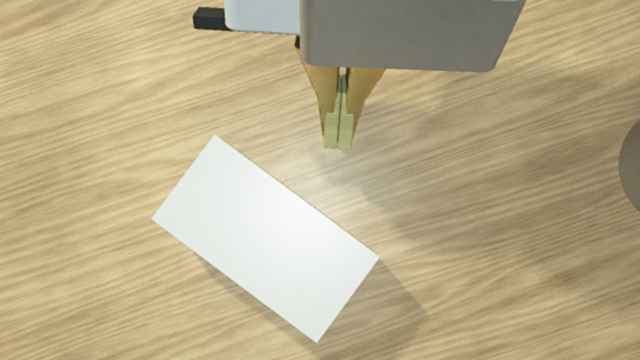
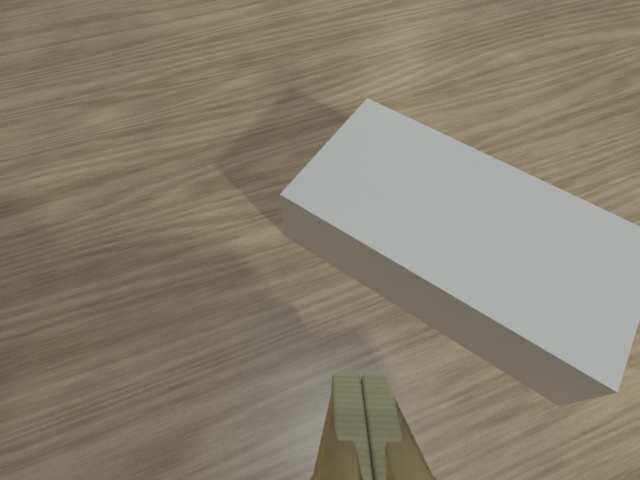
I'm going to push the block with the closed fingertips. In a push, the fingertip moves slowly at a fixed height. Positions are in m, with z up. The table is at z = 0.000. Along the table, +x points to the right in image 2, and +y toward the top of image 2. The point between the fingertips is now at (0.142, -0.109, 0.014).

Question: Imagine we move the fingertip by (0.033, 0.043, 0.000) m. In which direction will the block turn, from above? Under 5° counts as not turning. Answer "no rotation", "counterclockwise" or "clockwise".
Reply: counterclockwise
